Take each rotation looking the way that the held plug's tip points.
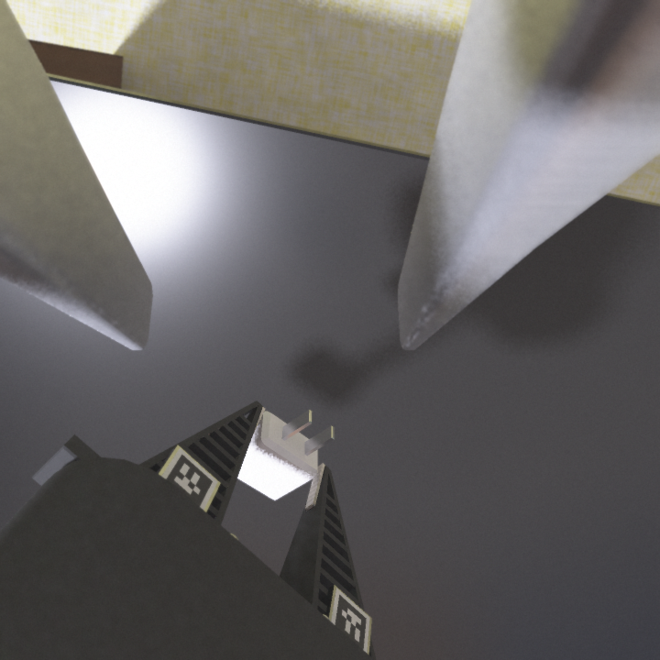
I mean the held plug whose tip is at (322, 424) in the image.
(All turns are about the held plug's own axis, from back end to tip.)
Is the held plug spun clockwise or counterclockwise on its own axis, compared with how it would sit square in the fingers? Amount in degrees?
17.4 deg clockwise
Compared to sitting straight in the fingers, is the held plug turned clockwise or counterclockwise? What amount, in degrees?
17.4 deg clockwise
